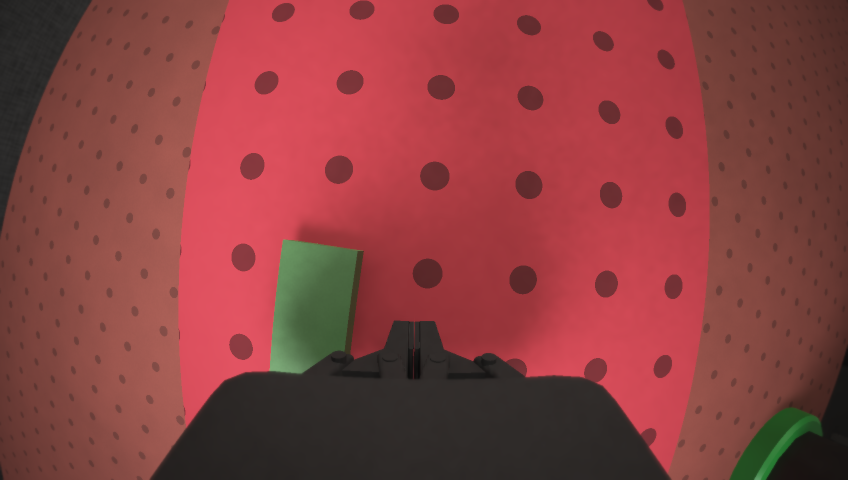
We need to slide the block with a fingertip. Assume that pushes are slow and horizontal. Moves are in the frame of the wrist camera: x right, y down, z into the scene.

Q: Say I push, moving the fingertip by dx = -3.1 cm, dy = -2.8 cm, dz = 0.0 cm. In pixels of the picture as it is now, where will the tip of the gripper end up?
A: [330, 264]

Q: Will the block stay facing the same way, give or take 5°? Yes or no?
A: No

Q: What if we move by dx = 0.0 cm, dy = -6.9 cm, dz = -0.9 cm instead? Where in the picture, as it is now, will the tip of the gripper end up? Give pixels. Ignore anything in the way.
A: [413, 147]

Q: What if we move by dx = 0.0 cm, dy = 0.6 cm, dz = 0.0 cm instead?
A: [414, 353]

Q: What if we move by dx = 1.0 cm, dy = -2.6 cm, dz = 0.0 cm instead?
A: [442, 270]

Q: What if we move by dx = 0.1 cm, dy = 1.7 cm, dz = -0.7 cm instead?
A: [416, 387]

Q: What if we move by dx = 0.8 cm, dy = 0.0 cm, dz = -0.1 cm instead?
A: [435, 339]
